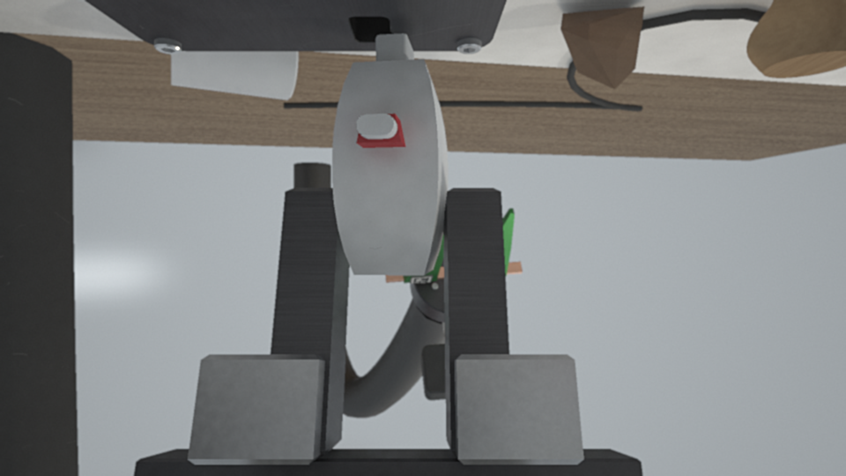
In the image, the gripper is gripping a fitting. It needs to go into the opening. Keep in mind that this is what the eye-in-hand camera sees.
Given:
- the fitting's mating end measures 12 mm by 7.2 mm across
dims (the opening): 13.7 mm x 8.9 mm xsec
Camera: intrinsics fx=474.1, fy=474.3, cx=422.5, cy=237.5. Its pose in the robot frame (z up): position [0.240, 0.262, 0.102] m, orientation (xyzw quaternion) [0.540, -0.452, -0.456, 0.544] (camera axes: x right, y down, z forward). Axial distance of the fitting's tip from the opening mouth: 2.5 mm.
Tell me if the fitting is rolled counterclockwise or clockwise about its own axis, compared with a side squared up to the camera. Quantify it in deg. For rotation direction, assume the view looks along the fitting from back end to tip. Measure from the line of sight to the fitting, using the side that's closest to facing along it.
Counterclockwise, 10.8°
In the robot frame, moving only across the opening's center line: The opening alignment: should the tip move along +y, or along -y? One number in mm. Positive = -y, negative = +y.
-5.8
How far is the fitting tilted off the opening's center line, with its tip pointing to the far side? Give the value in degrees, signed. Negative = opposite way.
0.0
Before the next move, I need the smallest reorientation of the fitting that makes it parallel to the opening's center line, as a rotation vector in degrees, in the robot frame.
[0, 0, 0]
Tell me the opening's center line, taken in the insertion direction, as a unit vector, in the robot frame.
[0.00, 0.00, -1.00]
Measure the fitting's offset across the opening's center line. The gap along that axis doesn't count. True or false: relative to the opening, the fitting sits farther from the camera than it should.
True
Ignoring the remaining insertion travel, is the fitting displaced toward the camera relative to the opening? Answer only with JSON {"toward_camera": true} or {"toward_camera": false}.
{"toward_camera": false}
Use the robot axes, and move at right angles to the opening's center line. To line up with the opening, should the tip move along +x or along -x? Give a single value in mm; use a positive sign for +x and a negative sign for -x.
0.8
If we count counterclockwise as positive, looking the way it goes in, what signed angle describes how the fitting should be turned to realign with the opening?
-7.6°
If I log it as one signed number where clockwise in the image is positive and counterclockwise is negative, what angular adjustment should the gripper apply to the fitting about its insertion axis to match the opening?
7.6°
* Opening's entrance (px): [371, 30]
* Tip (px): [395, 44]
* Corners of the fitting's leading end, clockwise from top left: [376, 35], [406, 33], [414, 53], [386, 54]
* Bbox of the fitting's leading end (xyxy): [376, 33, 414, 54]
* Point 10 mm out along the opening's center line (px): [371, 74]
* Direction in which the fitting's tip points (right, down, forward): [0.00, -1.00, -0.01]
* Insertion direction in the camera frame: [0.00, -1.00, -0.01]
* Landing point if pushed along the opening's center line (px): [395, 33]
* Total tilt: 0.0°
